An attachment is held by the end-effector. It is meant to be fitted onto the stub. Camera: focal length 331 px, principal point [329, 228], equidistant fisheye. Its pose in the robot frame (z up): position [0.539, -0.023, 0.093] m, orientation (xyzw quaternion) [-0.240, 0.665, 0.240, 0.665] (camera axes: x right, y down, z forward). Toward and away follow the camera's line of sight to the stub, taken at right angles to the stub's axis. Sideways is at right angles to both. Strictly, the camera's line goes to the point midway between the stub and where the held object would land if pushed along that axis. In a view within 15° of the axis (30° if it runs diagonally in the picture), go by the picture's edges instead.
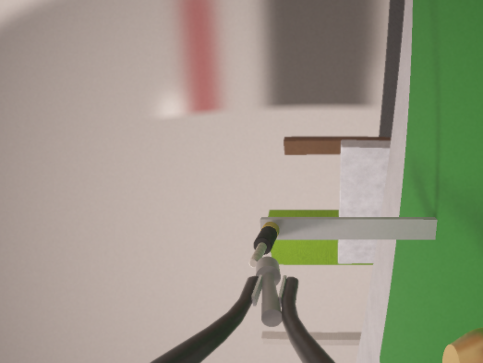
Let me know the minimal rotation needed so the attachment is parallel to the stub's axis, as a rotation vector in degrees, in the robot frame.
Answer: [-4, 11, 1]
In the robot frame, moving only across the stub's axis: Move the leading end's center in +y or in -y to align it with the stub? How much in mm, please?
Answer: 0 mm
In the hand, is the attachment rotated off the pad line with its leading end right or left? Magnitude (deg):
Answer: left, 12°
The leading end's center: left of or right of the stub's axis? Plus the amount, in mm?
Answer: right, 7 mm
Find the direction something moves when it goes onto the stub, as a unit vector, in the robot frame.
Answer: [0.93, 0.36, 0.00]
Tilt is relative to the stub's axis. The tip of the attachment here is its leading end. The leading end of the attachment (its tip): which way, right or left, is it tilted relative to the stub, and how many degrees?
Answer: Left, 11°
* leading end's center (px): [267, 267]
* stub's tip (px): [253, 263]
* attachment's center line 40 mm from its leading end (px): [271, 313]
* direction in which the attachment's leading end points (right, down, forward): [-0.21, -0.32, 0.93]
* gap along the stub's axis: 3 mm
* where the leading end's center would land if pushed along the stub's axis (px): [268, 264]
